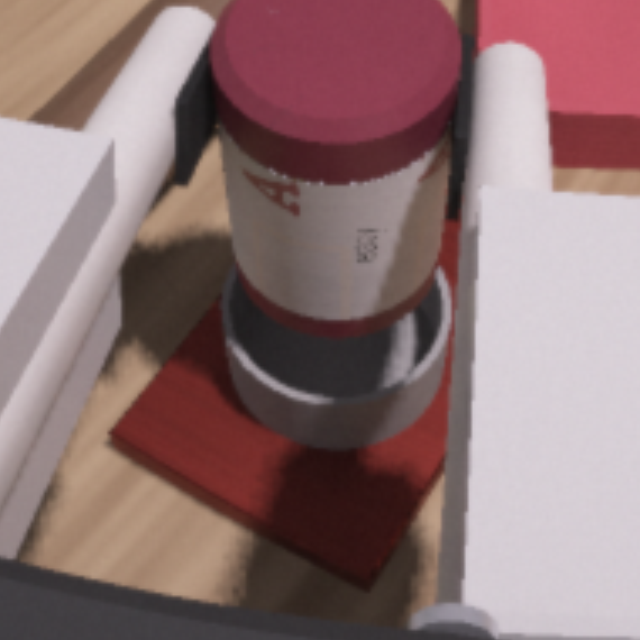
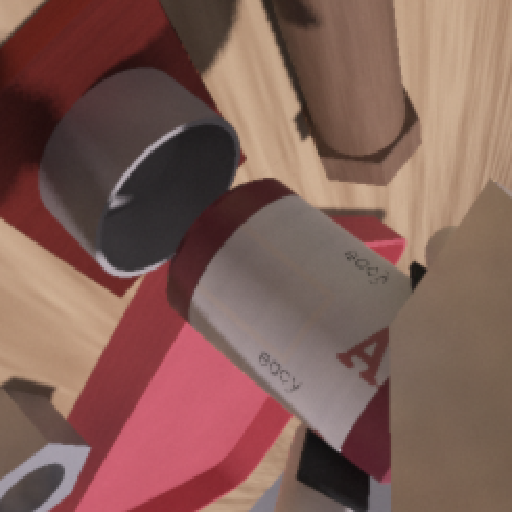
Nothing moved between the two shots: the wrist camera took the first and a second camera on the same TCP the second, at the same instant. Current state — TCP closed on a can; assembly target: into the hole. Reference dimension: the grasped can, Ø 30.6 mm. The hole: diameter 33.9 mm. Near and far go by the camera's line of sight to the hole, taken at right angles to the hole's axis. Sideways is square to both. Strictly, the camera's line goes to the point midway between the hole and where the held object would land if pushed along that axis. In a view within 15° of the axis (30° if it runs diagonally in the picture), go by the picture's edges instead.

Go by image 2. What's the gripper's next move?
It's lined up and straight, so push it straight in.
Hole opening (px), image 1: (336, 304)
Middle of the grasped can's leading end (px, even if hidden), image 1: (336, 257)
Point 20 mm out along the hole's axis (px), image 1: (336, 238)
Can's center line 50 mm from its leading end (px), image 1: (335, 39)
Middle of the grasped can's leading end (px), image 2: (221, 240)
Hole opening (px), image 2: (171, 200)
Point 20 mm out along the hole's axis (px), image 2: (247, 266)
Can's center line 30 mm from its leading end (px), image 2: (348, 343)
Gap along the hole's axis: 12.6 mm
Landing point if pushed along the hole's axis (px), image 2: (175, 200)
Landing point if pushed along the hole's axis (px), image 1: (336, 298)
